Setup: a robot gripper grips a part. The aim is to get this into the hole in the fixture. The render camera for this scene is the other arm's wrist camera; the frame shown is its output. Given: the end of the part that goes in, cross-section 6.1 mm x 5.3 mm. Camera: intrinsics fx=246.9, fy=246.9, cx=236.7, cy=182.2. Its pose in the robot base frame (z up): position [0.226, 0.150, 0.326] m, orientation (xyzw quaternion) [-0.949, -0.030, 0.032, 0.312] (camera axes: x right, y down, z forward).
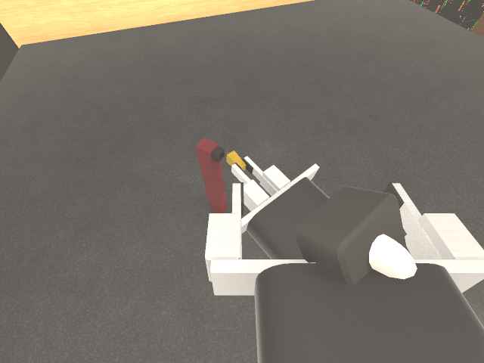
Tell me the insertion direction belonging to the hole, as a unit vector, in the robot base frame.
[-0.88, 0.47, 0.00]
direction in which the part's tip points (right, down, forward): [-0.63, -0.69, 0.36]

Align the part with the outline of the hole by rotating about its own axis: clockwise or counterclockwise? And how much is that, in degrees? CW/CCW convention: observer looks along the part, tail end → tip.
Hard to tell from this view: probably between 19° clockwise and 64° counterclockwise. A closer look or another angle would help.

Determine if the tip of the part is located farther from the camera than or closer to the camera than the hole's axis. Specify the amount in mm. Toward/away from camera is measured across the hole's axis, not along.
Hard to tell from this view: probably between 1.0 mm farther and 12.0 mm farther. I'd look again from closer, or from another side.
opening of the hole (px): [221, 155]

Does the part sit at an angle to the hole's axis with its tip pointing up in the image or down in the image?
up

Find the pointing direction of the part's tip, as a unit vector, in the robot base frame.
[-0.68, 0.71, 0.15]
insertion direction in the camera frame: [-0.84, -0.41, 0.35]

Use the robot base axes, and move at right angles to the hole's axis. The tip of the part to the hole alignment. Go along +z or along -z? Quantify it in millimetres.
0.0 mm

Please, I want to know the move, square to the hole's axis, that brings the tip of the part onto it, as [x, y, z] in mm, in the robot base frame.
[-3.2, -6.0, 0.0]
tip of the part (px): [227, 152]
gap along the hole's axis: 3.0 mm
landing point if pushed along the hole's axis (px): [224, 151]

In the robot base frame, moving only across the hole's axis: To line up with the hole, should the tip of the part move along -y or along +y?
-y
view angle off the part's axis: 63°
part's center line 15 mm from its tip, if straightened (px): [238, 158]
